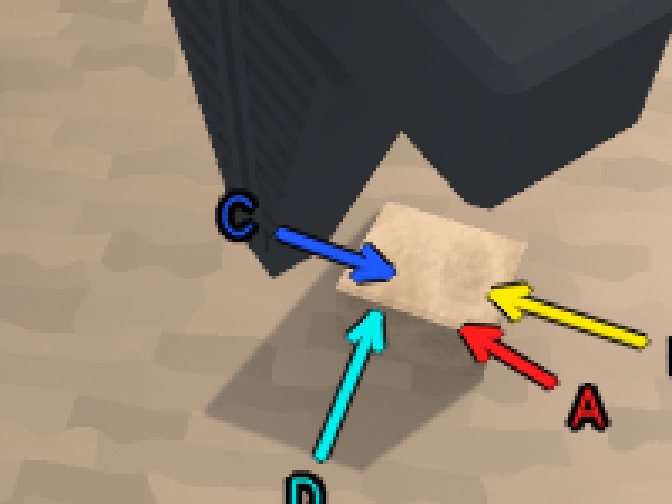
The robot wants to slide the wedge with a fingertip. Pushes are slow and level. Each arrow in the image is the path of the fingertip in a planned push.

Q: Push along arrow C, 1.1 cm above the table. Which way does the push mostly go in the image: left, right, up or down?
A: right

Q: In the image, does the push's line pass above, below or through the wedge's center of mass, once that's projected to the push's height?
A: Through it

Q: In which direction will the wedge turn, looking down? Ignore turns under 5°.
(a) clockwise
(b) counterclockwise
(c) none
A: c
